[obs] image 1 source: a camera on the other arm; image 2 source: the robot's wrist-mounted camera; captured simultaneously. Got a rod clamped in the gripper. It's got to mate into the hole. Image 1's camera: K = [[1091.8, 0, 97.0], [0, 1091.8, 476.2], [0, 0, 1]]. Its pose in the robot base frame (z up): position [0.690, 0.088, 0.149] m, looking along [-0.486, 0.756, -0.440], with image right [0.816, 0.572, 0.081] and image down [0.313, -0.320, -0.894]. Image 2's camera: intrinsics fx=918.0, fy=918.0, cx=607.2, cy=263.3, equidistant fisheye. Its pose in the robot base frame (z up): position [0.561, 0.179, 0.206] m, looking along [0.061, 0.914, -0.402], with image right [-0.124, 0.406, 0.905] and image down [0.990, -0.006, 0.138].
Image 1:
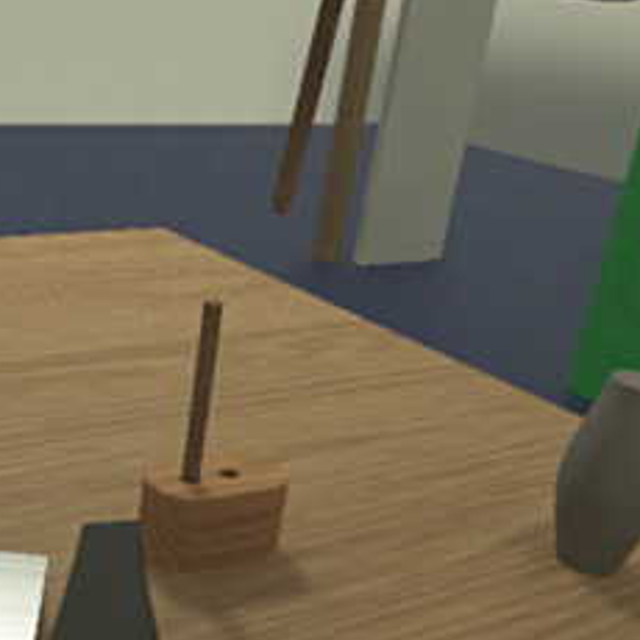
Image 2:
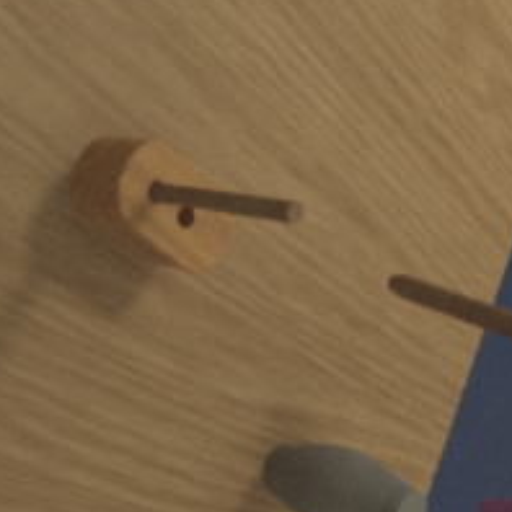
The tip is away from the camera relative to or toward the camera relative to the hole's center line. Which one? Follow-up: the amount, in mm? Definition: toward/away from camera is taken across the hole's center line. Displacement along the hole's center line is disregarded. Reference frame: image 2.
toward, 4.2 mm
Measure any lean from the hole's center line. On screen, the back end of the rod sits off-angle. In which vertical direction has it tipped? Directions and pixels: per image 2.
Down
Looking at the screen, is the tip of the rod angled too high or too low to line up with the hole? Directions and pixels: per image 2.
Too high
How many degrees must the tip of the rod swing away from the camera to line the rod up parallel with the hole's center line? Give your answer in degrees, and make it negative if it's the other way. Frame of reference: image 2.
-2
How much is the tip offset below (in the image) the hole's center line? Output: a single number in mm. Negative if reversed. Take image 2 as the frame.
5.9
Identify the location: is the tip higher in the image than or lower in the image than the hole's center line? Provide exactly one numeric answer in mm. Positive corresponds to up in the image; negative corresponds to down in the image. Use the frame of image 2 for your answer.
-5.9
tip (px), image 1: (279, 212)
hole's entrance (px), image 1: (228, 473)
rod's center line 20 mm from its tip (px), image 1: (301, 127)
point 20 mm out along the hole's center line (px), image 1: (238, 405)
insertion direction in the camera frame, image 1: [-0.08, 0.89, 0.44]
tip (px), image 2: (392, 281)
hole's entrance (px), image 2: (186, 217)
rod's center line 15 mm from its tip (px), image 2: (449, 303)
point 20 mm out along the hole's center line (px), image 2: (237, 226)
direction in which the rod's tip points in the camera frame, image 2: [-0.86, -0.26, 0.43]
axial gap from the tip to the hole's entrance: 72.2 mm
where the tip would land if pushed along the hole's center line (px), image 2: (169, 238)
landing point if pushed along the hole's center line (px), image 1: (237, 485)
